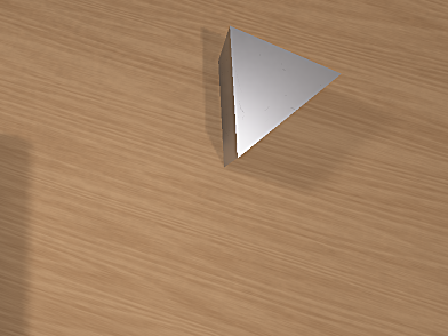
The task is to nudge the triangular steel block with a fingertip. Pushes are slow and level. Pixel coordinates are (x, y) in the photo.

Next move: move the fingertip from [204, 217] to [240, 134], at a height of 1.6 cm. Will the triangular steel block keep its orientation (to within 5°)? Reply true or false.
true
